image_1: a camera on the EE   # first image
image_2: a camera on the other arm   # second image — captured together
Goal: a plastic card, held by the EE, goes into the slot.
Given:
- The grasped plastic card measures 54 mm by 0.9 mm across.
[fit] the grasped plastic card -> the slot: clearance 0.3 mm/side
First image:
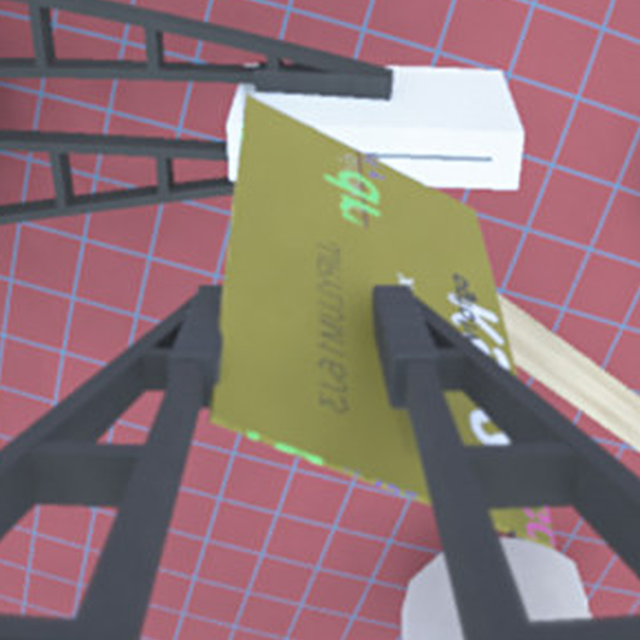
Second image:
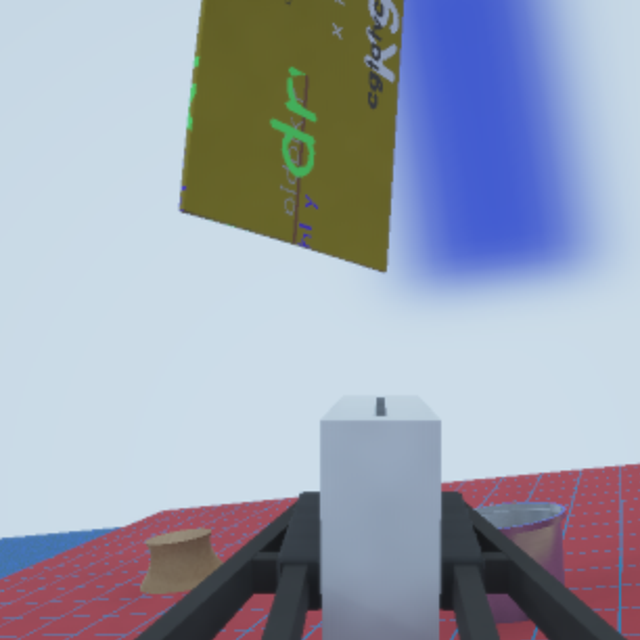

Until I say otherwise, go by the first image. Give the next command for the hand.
Tilt the plastic card's tail end 3° left and 4° to the near side, pivoting on its leading end. Turn it 30° counterclockwise, as seen from its tail end. Move the plastic card 2.2 mm right and 12.7 mm to the far side. Then slide it straight in.
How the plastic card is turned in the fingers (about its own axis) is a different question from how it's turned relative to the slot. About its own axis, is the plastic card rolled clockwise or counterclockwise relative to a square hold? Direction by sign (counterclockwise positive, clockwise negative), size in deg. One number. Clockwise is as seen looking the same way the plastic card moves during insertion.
-30
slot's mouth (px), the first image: (375, 155)
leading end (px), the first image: (365, 154)
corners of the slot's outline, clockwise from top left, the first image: (260, 150), (488, 157), (488, 162), (261, 155)
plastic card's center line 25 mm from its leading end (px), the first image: (372, 224)
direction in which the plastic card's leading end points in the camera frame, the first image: [0.04, -0.62, 0.79]
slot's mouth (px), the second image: (380, 404)
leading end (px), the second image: (298, 246)
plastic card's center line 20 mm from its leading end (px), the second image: (308, 124)
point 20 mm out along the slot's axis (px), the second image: (380, 278)
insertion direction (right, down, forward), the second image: [0.00, 0.99, 0.16]
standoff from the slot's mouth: 24.9 mm
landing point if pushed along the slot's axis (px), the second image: (299, 405)
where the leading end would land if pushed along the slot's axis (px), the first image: (364, 105)
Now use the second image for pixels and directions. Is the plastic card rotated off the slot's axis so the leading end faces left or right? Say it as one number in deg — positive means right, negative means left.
-4
